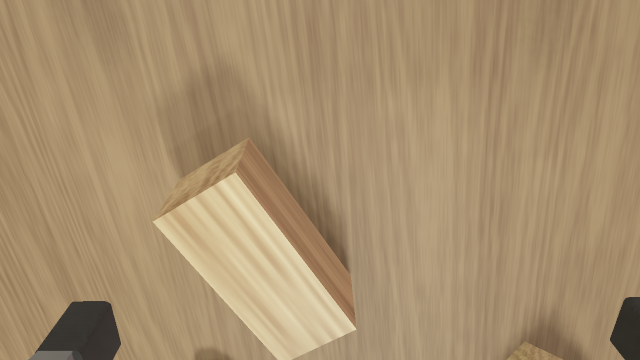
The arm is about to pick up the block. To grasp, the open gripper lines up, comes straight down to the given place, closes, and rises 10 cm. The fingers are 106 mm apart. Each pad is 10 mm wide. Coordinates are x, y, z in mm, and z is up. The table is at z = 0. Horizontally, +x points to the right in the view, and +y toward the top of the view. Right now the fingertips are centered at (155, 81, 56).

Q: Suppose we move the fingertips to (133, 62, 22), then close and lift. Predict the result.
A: It's held firmly, and lifts cleanly.
